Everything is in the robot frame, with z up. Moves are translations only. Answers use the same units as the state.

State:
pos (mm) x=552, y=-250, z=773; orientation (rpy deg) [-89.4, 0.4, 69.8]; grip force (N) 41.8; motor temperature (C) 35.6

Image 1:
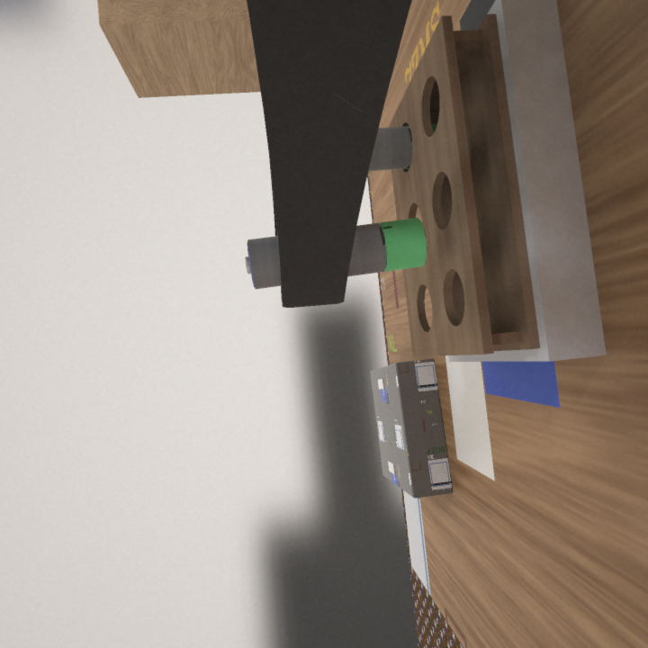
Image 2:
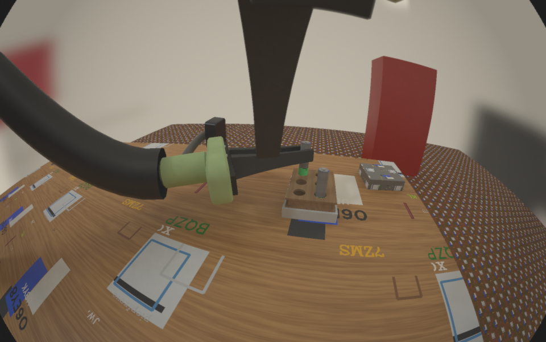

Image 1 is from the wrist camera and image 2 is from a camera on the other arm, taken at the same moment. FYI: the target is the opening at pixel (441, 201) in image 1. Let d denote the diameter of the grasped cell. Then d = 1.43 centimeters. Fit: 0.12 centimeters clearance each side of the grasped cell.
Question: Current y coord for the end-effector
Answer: -250 mm

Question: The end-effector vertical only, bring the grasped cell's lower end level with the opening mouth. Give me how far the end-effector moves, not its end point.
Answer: x=0, y=0, z=-8

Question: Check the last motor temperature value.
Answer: 35.6 C

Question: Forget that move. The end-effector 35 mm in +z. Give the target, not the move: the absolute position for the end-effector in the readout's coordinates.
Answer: x=552, y=-250, z=808
